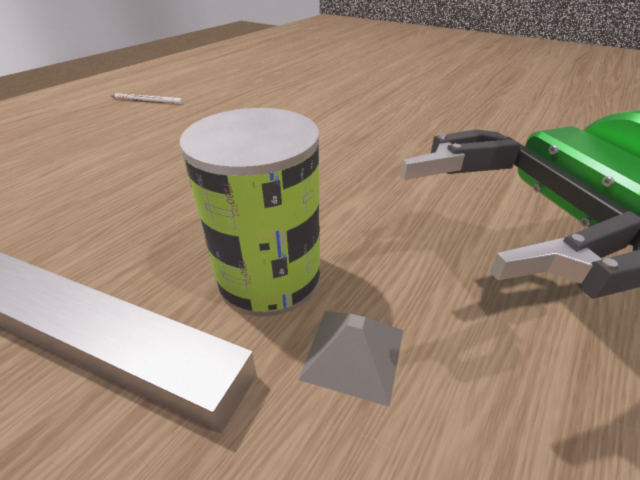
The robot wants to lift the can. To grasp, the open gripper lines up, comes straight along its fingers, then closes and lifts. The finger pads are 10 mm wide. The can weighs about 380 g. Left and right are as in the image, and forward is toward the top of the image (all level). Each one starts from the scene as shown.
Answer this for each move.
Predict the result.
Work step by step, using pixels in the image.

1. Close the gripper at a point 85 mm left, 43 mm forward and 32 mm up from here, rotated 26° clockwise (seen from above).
Open fingertips: [245, 144] and [285, 87]
Their height above the table: 124 mm
Way in: clear.
Between the pads: nothing. They close 8 mm to the side of it.
Answer: The fingers miss it, and close on air.

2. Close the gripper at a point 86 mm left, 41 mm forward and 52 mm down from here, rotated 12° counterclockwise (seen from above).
Open fingertips: [256, 211] and [305, 277]
Their height above the table: 39 mm
Way in: a finger hits the can at [279, 198].
Answer: A finger hits the can on the way in.
